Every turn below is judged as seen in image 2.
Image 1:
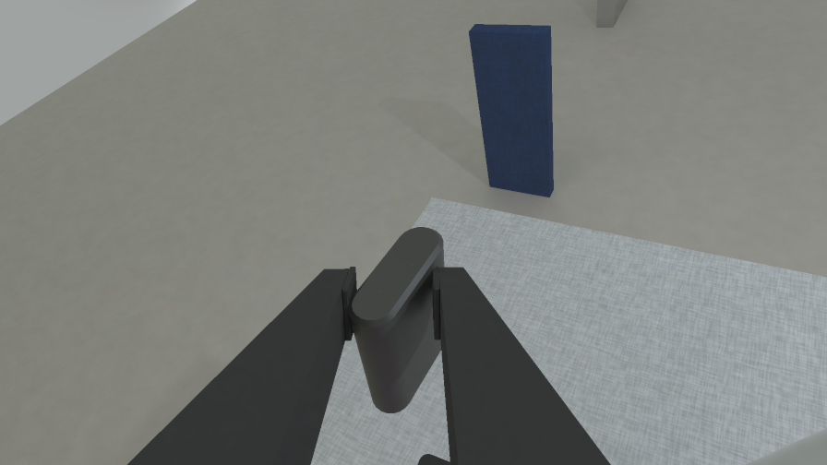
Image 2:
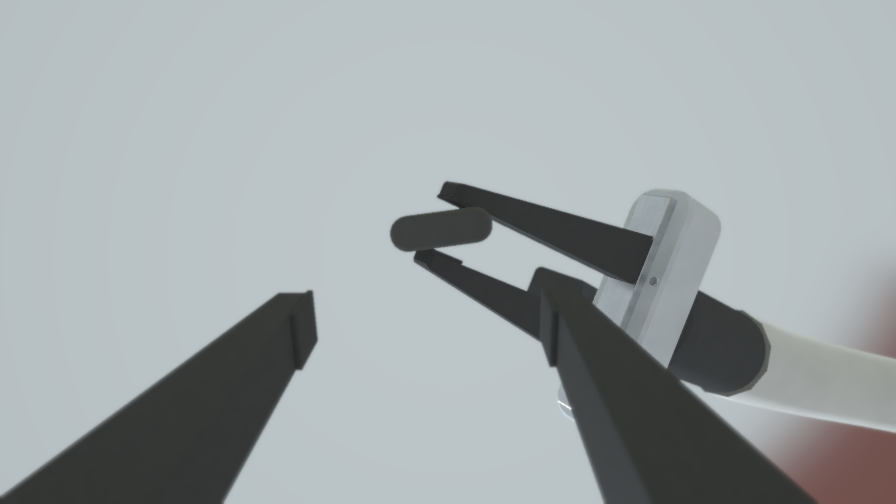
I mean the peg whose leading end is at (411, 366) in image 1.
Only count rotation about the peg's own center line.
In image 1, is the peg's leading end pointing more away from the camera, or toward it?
away

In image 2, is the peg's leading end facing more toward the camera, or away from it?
toward

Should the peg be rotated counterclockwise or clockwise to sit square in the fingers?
clockwise
